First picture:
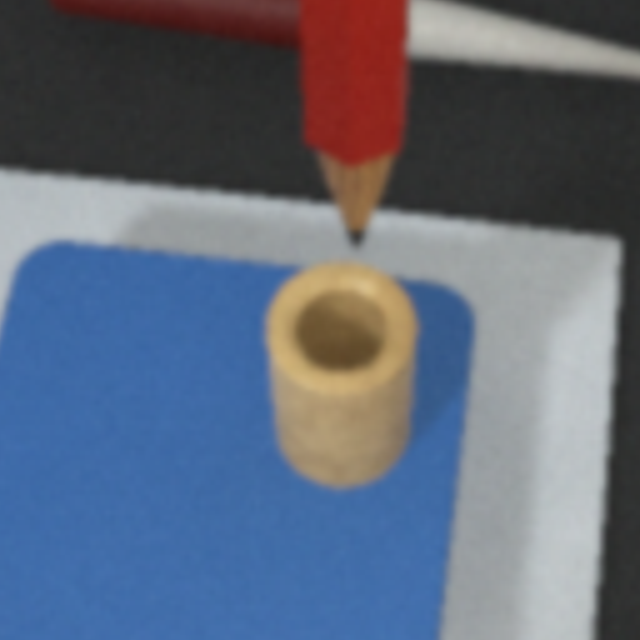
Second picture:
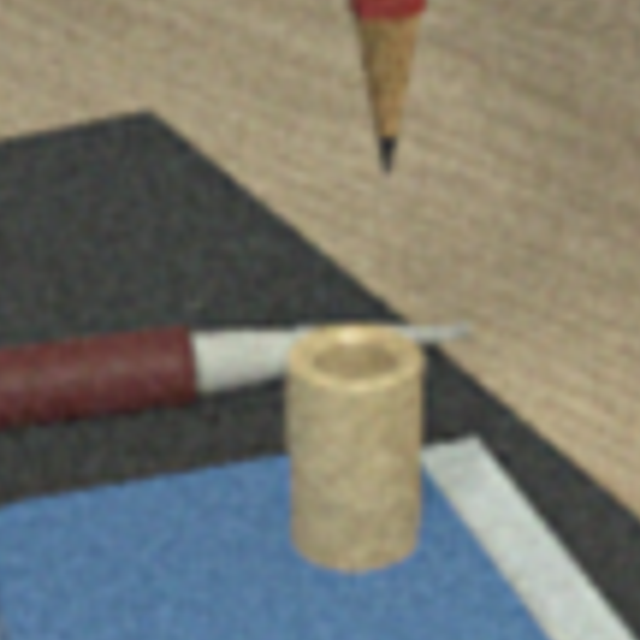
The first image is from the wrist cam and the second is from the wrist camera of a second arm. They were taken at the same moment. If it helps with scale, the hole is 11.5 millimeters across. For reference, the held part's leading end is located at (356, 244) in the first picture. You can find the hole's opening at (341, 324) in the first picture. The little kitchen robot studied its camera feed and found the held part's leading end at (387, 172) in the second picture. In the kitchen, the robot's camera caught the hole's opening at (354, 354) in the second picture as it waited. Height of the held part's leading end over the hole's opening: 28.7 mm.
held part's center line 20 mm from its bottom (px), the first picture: (356, 136)
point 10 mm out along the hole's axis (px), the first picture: (340, 284)
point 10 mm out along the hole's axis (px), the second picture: (354, 288)
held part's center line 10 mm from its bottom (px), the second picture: (387, 99)
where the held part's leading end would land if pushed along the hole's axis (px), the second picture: (386, 369)
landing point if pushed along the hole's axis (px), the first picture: (356, 367)
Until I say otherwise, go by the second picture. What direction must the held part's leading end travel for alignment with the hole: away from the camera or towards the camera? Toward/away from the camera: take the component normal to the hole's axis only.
away
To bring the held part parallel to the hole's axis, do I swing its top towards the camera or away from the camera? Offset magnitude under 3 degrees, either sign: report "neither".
neither
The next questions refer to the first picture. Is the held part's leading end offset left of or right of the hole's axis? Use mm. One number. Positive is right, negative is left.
+1.7
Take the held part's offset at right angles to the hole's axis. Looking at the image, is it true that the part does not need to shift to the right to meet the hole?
Yes
